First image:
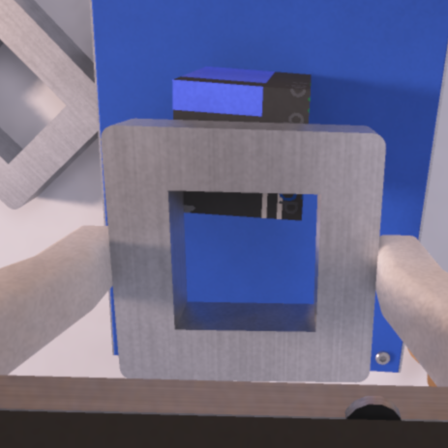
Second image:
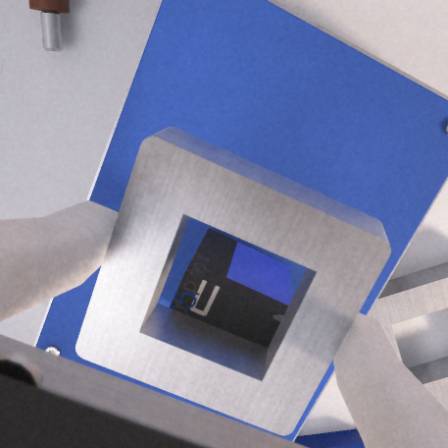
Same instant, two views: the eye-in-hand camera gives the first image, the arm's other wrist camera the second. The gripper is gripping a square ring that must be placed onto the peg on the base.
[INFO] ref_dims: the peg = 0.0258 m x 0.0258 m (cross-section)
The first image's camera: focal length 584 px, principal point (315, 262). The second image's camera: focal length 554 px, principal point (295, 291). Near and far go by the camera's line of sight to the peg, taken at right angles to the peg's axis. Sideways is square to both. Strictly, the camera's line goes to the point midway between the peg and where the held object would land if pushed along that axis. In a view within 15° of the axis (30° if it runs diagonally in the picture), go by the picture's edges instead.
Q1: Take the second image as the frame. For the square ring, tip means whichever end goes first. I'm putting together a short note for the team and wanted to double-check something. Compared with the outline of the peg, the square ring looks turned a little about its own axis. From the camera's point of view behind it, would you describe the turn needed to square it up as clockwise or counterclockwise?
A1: Clockwise
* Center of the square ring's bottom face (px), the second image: (235, 276)

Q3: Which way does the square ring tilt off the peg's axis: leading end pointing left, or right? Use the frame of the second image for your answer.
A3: Right

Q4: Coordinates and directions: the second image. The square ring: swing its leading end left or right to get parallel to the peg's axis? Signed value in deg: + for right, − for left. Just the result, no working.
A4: -2.0
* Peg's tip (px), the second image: (216, 343)

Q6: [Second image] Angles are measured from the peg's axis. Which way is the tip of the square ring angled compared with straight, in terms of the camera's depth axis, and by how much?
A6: Toward the camera, 3.4°

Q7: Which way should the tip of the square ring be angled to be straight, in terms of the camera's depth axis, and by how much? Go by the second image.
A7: Away from the camera, 3.4°
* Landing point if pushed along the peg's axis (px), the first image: (251, 238)
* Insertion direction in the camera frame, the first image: [-0.01, -0.38, 0.93]
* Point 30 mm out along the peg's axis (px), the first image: (216, 195)
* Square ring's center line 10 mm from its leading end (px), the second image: (228, 295)
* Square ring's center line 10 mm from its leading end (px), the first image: (246, 258)
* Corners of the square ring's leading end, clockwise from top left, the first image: (122, 117), (376, 125), (361, 350), (138, 347)
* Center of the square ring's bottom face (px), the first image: (250, 242)
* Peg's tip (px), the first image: (240, 153)
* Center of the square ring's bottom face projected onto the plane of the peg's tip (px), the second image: (236, 272)
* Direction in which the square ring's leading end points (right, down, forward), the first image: [-0.03, -0.32, 0.95]

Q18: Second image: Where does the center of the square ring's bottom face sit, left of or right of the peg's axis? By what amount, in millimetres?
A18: 0 mm
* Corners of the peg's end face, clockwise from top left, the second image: (185, 271), (291, 319), (244, 407), (143, 366)
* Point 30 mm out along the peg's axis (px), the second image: (195, 418)
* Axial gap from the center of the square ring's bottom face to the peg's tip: 2 mm

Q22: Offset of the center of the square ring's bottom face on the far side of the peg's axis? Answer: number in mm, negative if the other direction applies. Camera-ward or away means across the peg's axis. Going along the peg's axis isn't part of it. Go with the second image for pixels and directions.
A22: -18

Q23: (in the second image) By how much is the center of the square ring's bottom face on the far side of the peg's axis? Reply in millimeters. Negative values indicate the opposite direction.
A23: -18
